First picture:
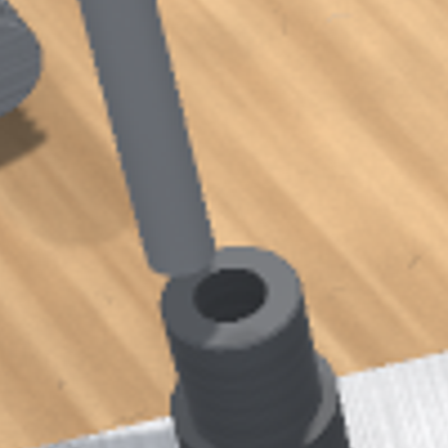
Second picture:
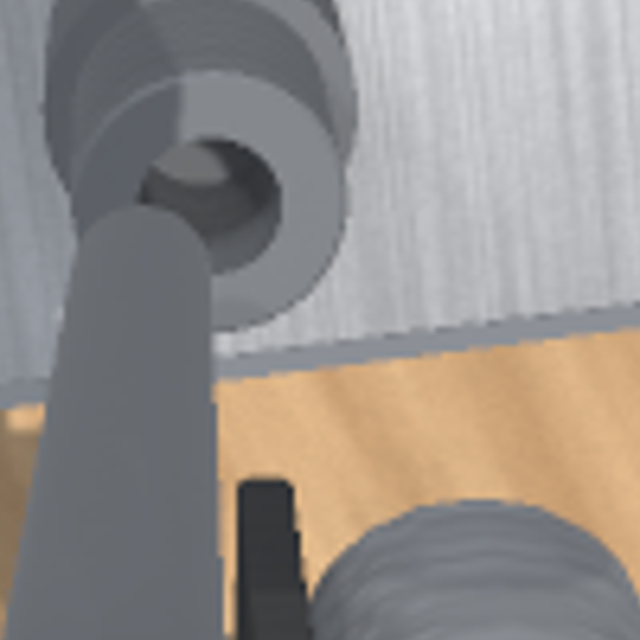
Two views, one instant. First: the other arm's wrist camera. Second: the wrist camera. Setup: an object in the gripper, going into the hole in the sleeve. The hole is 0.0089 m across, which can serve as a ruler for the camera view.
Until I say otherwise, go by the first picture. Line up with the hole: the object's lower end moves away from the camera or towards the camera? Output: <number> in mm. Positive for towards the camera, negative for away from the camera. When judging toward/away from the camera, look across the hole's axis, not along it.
-0.6
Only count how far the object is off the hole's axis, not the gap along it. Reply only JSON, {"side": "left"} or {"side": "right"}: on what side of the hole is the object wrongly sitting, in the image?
{"side": "left"}
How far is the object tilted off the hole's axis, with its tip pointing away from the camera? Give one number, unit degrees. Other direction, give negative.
-10
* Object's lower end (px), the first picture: (181, 255)
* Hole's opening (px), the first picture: (230, 295)
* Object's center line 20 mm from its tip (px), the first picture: (145, 110)
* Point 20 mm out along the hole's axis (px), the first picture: (202, 173)
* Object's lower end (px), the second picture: (140, 274)
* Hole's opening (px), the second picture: (210, 207)
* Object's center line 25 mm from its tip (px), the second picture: (134, 365)
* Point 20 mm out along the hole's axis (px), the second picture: (222, 325)
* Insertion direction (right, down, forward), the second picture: [0.00, -0.35, 0.94]
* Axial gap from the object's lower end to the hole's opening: 8.7 mm
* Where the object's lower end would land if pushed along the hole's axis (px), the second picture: (139, 224)
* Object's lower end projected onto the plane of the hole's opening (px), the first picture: (194, 306)
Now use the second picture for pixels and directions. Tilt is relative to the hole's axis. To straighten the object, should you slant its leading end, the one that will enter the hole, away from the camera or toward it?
toward
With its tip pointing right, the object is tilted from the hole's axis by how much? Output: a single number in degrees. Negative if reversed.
1
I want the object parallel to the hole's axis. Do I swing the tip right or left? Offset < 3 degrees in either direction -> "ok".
ok
